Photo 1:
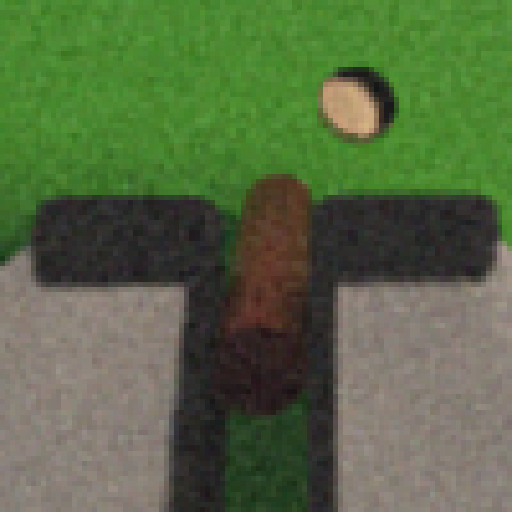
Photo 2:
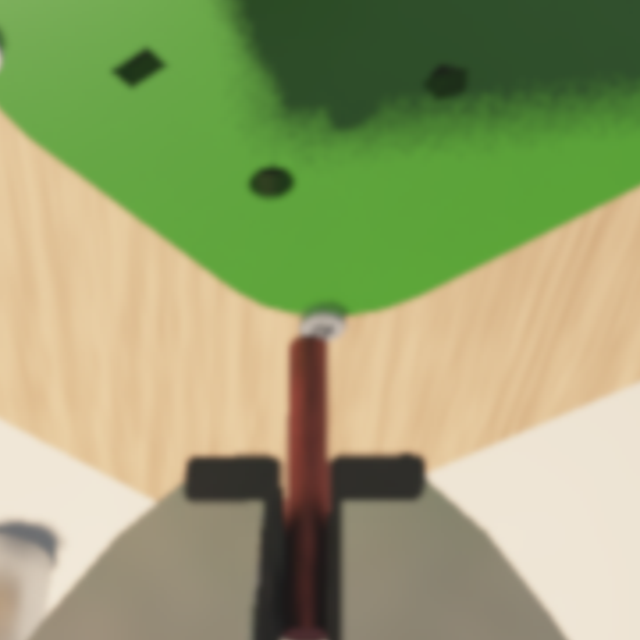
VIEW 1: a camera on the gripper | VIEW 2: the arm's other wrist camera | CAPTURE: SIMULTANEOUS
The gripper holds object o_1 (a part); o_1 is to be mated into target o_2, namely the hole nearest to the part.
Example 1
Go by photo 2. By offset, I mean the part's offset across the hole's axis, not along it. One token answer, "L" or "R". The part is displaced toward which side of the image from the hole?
R
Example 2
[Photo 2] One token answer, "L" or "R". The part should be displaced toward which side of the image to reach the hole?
L
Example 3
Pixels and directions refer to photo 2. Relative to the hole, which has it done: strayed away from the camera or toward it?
toward
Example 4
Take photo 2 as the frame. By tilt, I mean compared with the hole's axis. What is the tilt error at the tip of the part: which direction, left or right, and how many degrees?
Right, 5°
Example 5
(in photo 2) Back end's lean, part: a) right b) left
b
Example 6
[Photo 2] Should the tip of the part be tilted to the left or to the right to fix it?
The tip should be tilted to the left.
